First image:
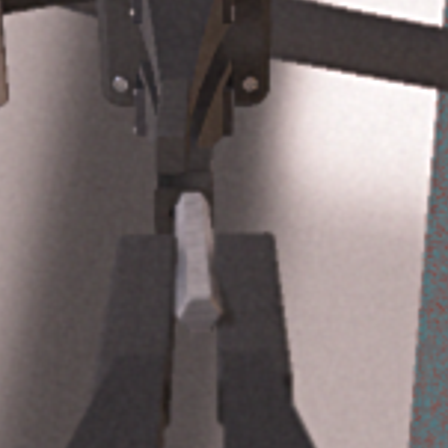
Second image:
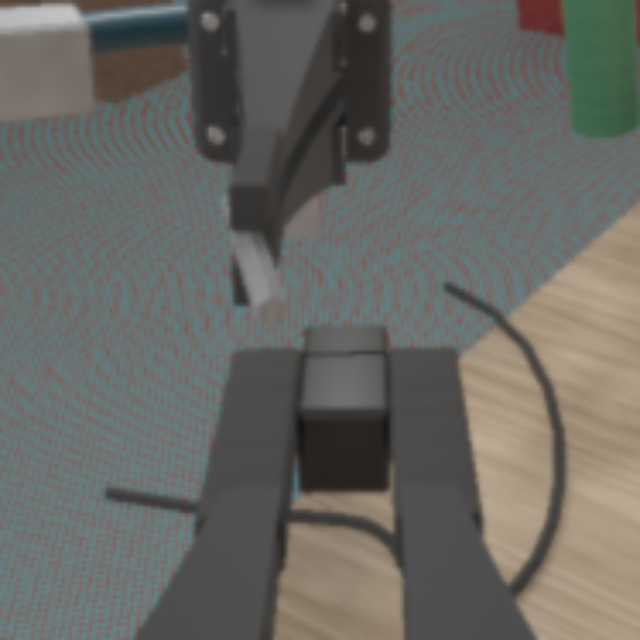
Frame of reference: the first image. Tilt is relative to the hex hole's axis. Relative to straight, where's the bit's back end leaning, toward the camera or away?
It's leaning toward the camera.
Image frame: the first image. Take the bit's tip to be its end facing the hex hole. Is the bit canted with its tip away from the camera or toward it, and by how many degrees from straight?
Tip away from the camera, 12°
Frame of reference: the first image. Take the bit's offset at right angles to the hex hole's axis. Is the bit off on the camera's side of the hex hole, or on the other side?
the camera's side
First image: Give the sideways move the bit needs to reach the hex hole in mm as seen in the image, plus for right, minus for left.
-1.6 mm
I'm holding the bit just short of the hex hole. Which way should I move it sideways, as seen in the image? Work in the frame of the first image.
Left.
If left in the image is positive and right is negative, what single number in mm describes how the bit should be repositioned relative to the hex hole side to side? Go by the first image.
+1.6 mm
